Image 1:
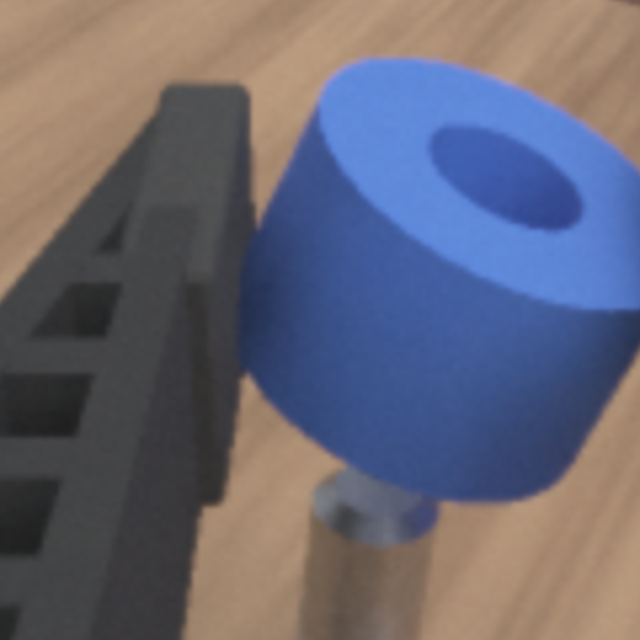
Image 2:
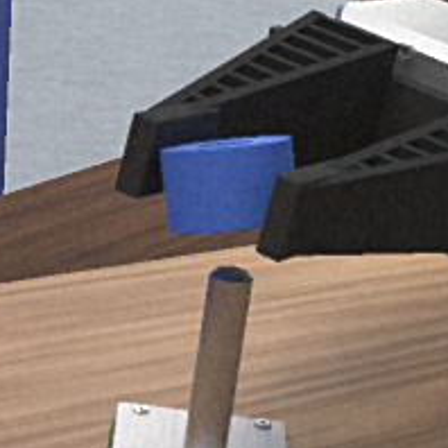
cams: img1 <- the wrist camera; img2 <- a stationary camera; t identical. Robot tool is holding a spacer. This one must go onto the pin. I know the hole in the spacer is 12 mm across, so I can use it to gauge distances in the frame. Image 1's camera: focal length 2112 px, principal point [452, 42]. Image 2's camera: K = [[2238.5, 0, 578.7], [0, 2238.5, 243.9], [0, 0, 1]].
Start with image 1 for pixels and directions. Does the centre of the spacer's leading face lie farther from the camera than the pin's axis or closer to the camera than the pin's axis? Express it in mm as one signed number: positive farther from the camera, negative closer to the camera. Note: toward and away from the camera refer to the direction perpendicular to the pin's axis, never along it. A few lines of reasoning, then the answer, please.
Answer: Image 1: leading end at [403, 367], pin at [378, 487]
Image 2: leading end at [234, 224], pin at [232, 269]
Let g be the gap along the axis, d the offset away from image 1's camera, and s the offset to the right in image 1
s ≈ 0.6 mm
In image 1 it looks 8.7 mm out along the axis: 0.79 g + 0.62 d = 8.7
In image 2 it looks 9.8 mm out along the axis: 0.96 g - 0.23 d + 0.14 s = 9.8
Solving: g = 10.3 mm, d = 0.9 mm
=> +0.9

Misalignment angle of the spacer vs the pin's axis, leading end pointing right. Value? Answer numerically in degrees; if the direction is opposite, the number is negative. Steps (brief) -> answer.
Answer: Leading end at [403, 367]
10 mm back along its center line: [460, 262]
If it were straight, that would be at [420, 251]
The difference has a component of 41.4 px right
At about 14.08 px/mm, that's 41.4 / 14.08 = 2.9 mm
Its tail end leans asin(2.9 / 10) = 17° that way, so its leading end points left
=> -17
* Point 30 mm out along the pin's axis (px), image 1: [426, 138]
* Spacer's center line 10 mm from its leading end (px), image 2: [229, 179]
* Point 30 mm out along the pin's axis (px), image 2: [252, 137]
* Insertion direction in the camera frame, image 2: [-0.18, 0.96, 0.23]
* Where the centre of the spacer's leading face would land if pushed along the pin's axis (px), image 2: [227, 269]
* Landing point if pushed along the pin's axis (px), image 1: [387, 480]

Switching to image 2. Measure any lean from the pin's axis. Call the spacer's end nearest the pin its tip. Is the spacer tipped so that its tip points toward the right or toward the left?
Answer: Its tip points toward the right.

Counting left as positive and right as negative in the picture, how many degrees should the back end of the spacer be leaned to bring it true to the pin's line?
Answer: -15°
